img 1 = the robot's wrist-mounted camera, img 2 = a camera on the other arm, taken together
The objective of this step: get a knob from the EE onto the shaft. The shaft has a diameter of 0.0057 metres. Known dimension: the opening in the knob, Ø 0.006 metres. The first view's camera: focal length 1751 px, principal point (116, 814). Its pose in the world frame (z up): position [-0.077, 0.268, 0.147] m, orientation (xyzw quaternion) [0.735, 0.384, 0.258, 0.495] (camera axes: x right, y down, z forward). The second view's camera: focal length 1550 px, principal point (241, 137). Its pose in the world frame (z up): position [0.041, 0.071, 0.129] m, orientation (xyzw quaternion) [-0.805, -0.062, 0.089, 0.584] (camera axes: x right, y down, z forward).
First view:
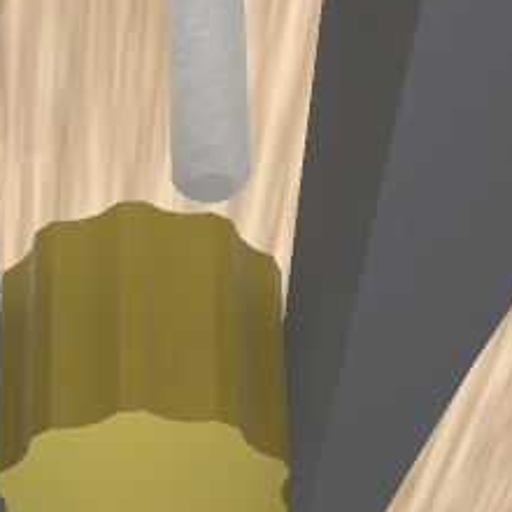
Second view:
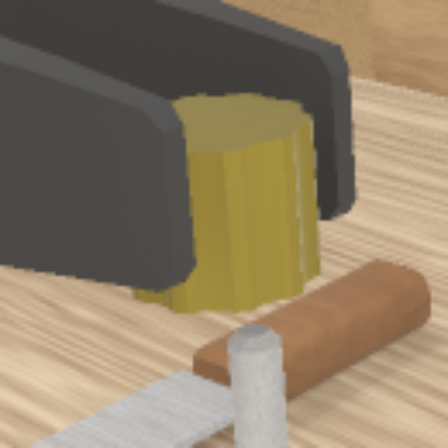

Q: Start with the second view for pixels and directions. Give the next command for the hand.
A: Move the knob 3 mm right and 4 mm farther from the camera. Then slide it straight on.
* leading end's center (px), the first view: (141, 300)
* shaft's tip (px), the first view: (211, 188)
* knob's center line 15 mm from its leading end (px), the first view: (142, 484)
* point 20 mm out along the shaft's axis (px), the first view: (217, 426)
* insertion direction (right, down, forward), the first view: [0.00, -0.93, 0.38]
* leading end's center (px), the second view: (223, 274)
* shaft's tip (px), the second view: (253, 330)
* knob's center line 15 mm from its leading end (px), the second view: (212, 133)
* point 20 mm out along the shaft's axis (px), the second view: (240, 151)
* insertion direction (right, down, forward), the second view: [0.07, 0.95, 0.30]
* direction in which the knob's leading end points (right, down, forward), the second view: [0.07, 0.95, 0.30]
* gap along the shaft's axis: 9 mm
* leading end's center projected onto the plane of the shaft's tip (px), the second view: (229, 350)
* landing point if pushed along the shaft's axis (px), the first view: (141, 203)
